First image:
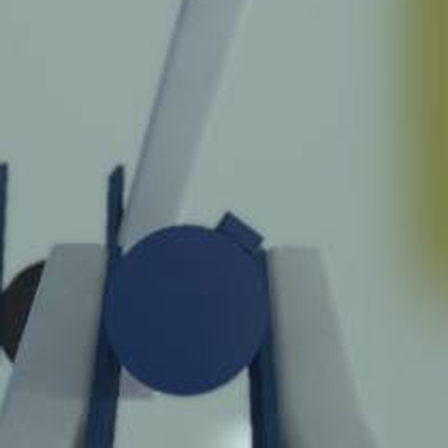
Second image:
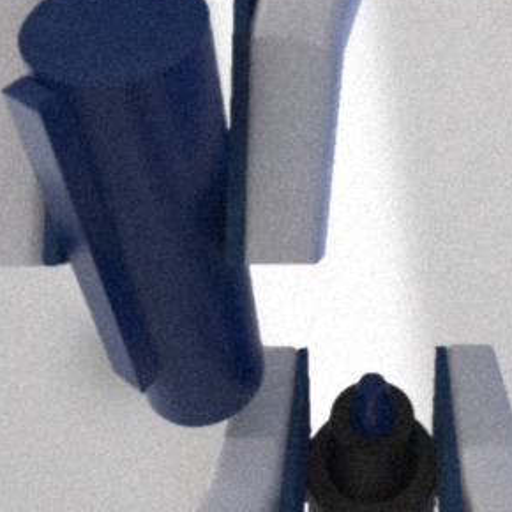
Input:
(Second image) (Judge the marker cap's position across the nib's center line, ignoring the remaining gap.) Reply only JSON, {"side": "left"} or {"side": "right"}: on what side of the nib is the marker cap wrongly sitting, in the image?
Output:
{"side": "left"}
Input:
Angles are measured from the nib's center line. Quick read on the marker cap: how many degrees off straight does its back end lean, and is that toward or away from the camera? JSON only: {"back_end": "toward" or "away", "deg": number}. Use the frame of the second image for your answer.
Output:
{"back_end": "toward", "deg": 7}
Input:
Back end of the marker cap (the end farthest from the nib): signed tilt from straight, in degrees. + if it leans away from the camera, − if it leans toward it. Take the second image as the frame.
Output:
-7°
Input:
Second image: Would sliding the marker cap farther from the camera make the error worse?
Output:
Yes
